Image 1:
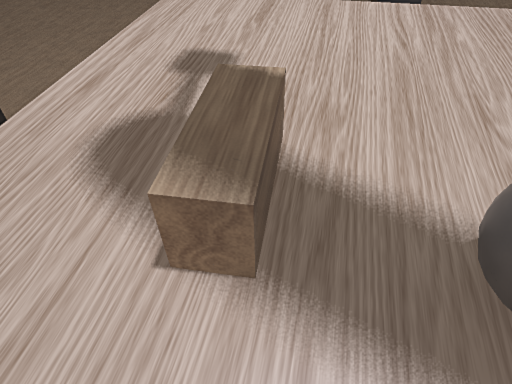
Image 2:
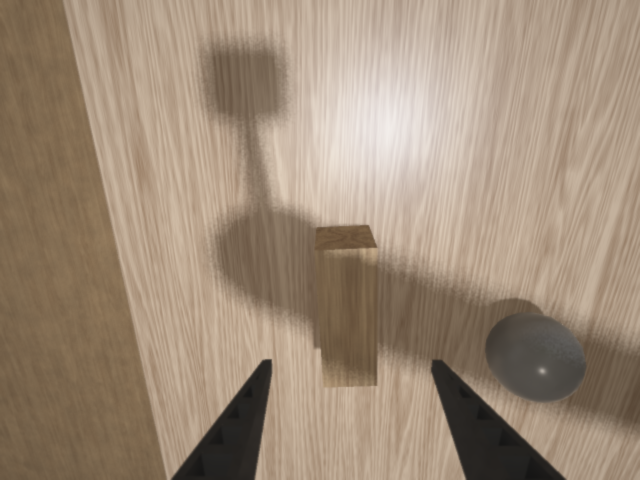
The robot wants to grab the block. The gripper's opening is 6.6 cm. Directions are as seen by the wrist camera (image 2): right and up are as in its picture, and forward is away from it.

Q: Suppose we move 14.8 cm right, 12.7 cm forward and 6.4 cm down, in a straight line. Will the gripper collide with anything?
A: Yes.

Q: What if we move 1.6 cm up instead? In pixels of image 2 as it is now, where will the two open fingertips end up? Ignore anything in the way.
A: (272, 325) and (431, 325)

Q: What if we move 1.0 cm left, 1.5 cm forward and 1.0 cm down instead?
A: (255, 373) and (399, 374)

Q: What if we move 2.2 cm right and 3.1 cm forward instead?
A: (323, 343) and (454, 343)

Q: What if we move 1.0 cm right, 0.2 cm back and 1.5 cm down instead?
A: (296, 403) and (458, 404)

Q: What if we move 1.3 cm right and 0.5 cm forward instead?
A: (304, 360) and (457, 360)

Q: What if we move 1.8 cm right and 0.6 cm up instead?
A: (316, 349) and (475, 349)

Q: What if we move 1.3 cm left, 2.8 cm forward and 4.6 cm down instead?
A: (253, 438) and (387, 438)

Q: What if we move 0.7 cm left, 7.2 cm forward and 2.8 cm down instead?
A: (277, 369) and (383, 369)
